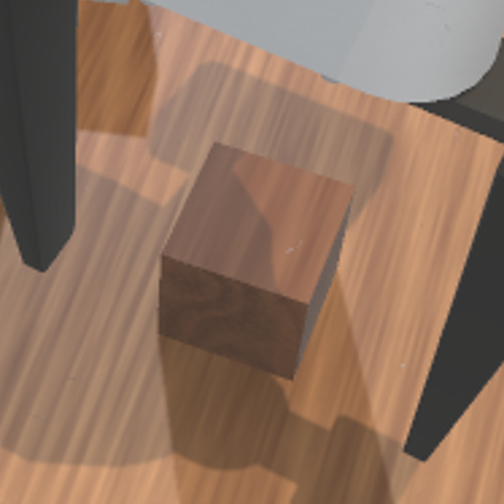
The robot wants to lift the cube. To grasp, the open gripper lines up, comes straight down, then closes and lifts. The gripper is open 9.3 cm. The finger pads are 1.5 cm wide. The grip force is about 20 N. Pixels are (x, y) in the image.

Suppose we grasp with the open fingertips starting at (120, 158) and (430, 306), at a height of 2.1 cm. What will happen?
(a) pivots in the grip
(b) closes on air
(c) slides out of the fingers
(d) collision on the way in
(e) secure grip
e
